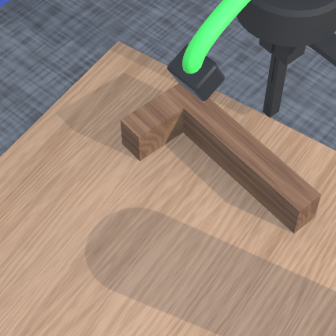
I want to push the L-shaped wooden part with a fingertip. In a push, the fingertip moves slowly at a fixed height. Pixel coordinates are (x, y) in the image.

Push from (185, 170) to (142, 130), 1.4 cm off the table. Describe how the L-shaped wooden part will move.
It slides, and turns clockwise by about 5° (seen from above).
